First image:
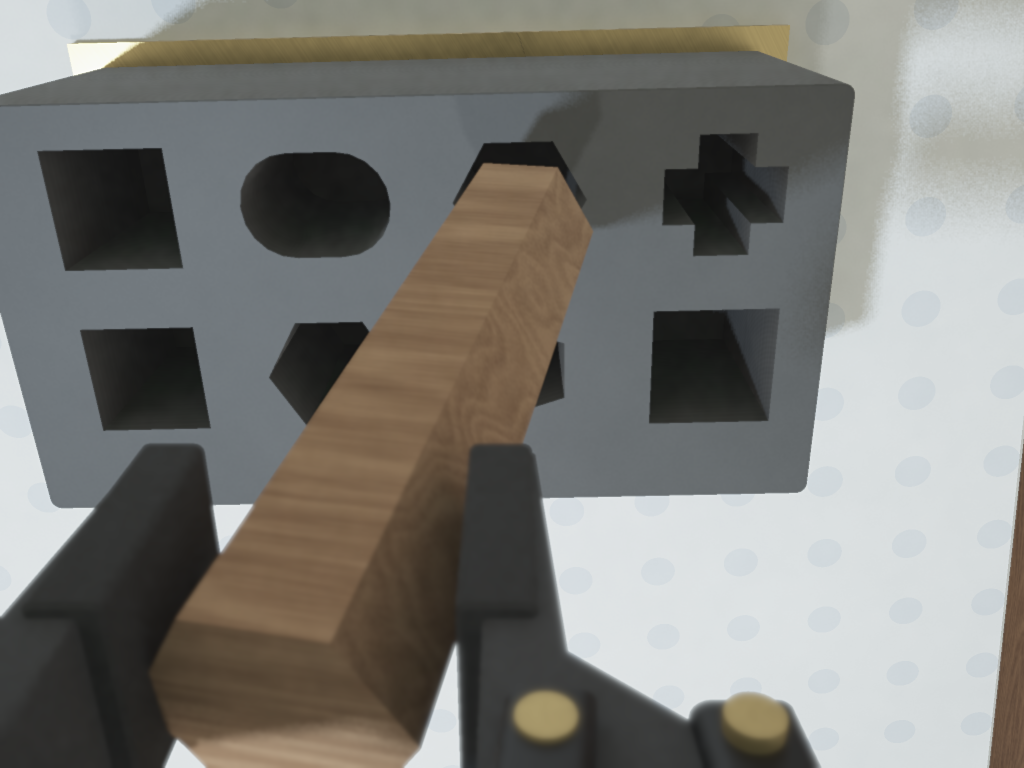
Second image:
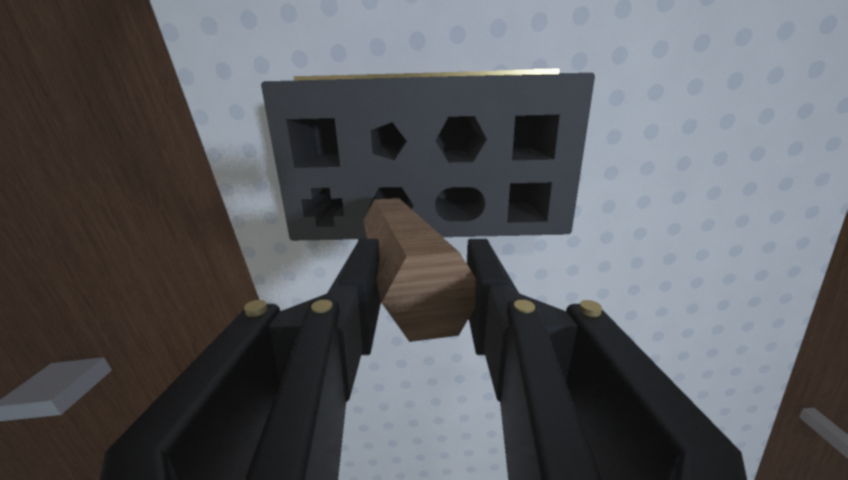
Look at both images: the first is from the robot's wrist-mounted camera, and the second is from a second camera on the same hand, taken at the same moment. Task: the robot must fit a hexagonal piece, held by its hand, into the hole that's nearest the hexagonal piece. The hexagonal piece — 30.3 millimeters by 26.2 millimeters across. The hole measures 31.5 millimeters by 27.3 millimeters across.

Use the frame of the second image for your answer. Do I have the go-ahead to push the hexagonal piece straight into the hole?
Not yet. Tilt the hexagonal piece's rear end 9° left and 12° farther from the camera, pivoting on its tip. Shift the hexagonal piece 1 mm closer to the camera. Then guide it straight in.
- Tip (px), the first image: (521, 226)
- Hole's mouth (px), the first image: (519, 201)
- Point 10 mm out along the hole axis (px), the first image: (519, 211)
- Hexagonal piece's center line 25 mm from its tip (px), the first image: (494, 279)
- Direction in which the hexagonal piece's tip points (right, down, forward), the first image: [0.21, -0.54, 0.82]
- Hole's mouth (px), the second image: (391, 206)
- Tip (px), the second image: (387, 219)
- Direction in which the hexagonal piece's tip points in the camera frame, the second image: [-0.21, -0.23, 0.95]
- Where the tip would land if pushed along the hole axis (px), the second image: (391, 207)
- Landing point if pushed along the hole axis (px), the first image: (520, 197)
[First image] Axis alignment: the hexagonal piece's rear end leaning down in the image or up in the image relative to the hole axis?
Down
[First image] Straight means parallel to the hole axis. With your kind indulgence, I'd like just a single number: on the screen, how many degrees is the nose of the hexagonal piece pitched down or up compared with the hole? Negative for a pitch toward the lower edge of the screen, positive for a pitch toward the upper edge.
+8°
